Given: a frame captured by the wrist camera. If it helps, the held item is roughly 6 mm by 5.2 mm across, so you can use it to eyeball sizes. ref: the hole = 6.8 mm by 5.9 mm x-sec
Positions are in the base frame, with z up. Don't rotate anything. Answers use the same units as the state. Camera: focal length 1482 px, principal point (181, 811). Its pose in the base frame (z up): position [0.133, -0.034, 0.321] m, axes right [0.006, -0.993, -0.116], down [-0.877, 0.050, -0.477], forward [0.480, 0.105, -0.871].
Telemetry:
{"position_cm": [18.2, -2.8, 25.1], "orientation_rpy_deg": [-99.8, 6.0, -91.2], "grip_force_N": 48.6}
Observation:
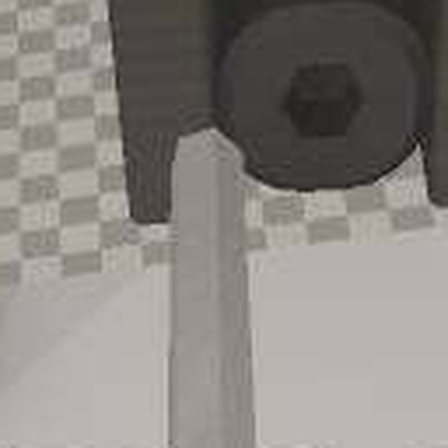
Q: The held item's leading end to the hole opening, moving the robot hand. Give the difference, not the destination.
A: [0.8, -1.0, -0.2]
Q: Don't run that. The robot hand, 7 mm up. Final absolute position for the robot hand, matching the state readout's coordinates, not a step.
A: [18.2, -2.8, 25.8]
